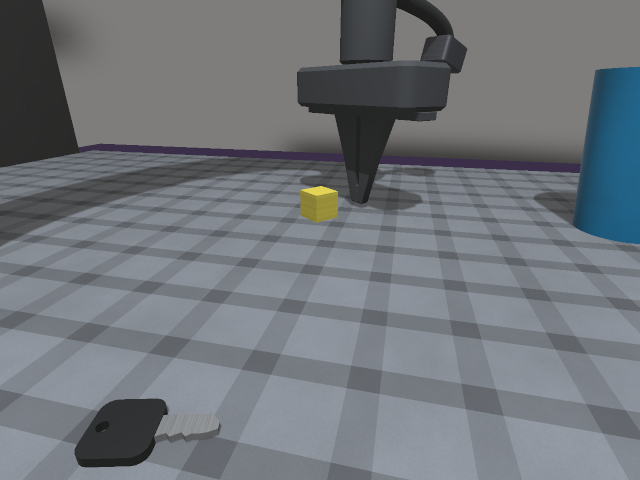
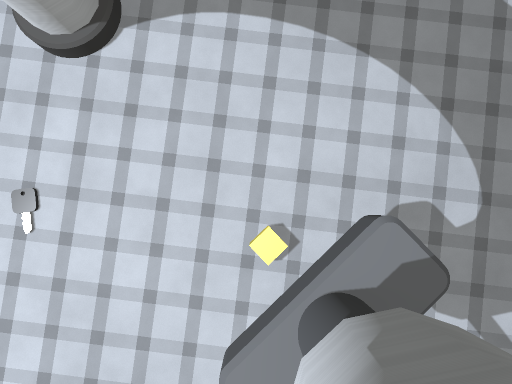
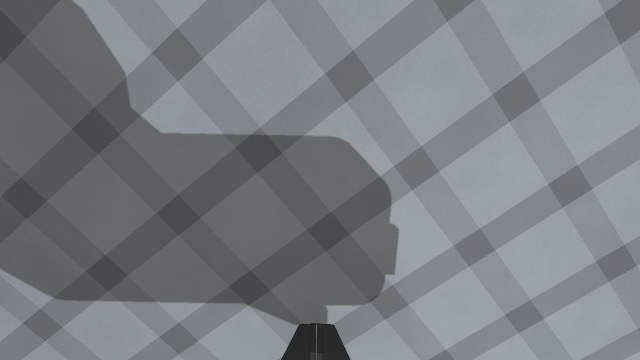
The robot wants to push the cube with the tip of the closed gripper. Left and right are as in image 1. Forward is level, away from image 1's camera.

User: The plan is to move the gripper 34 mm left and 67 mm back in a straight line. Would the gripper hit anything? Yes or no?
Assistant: Yes
